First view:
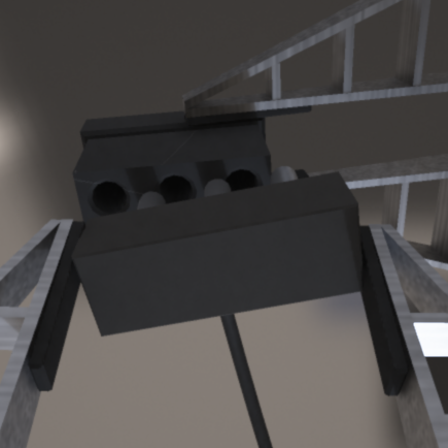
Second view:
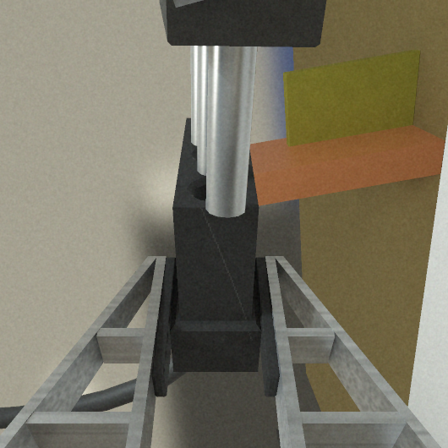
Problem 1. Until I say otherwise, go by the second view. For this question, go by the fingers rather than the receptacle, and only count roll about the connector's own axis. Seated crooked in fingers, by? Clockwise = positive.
-12°

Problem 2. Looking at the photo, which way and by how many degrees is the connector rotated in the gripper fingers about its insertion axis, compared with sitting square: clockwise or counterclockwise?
counterclockwise, 12°

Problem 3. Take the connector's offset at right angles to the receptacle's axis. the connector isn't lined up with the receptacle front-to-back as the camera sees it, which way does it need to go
back, away from the camera

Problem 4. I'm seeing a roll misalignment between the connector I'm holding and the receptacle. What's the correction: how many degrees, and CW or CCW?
7° CW

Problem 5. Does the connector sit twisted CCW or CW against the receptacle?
It sits twisted 7° CCW.

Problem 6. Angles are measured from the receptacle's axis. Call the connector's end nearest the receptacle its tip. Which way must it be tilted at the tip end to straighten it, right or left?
right

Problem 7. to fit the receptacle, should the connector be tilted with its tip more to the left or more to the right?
right

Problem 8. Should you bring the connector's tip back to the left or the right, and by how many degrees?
The right, 2°

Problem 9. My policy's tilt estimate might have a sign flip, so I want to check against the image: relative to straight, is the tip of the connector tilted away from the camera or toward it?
The tip is tilted toward the camera.
